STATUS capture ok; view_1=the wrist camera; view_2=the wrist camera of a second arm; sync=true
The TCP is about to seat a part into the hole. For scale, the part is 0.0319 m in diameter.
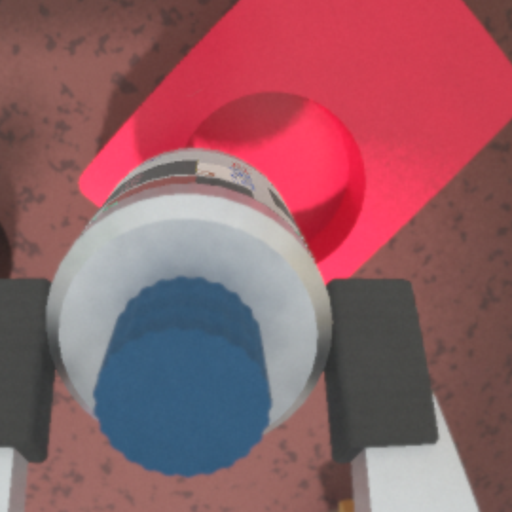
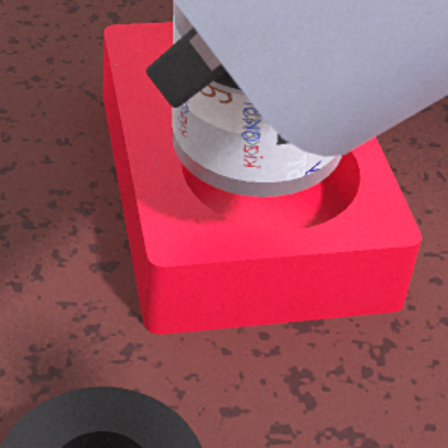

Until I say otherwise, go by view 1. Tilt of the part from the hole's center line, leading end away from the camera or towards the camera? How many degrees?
away, 2°
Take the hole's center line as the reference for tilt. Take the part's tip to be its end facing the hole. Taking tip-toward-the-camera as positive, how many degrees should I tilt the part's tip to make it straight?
2 degrees
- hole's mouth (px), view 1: [273, 187]
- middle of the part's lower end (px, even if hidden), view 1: [195, 241]
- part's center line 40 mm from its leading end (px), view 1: [185, 360]
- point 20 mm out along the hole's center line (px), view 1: [289, 217]
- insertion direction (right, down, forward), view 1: [0.00, -0.45, 0.89]
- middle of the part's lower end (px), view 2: [257, 145]
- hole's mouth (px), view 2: [270, 166]
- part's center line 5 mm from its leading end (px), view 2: [258, 124]
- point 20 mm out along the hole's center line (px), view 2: [281, 90]
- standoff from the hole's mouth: 1.82 cm
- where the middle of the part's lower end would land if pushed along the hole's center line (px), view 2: [247, 215]
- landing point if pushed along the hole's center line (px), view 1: [194, 211]
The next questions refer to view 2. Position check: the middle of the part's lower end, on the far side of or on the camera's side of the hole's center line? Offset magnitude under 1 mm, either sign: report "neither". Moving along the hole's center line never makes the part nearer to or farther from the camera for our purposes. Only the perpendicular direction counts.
camera's side
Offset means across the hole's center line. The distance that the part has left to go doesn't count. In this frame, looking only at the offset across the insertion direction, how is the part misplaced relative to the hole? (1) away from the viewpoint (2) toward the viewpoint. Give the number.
2
